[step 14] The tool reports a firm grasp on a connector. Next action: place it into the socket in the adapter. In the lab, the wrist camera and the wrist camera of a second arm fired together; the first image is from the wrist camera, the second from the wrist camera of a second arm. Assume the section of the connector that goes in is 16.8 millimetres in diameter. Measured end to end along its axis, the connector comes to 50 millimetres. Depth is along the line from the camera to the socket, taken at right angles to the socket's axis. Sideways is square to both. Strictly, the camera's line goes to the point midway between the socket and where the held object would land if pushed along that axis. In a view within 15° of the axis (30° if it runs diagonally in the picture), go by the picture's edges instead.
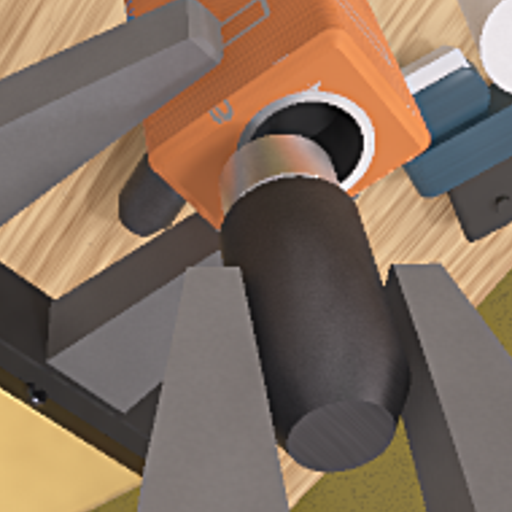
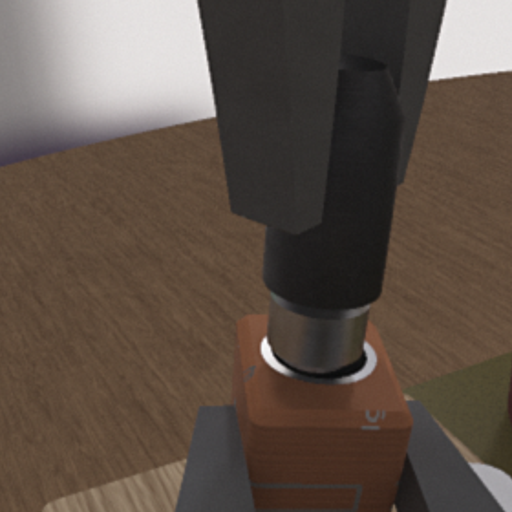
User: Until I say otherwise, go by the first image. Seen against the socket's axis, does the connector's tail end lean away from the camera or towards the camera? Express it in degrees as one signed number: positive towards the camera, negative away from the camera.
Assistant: 0
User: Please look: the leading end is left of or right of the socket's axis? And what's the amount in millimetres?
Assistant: Left, 5 mm
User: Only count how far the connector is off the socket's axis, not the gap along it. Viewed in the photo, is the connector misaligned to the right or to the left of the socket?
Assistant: Left
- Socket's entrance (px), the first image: (306, 150)
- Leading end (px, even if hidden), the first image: (273, 171)
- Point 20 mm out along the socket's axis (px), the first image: (333, 238)
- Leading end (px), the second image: (313, 354)
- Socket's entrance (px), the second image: (319, 352)
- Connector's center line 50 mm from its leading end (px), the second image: (343, 64)
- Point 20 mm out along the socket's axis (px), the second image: (331, 250)
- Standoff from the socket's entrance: 3 mm
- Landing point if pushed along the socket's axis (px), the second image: (311, 367)
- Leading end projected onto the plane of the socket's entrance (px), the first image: (270, 160)
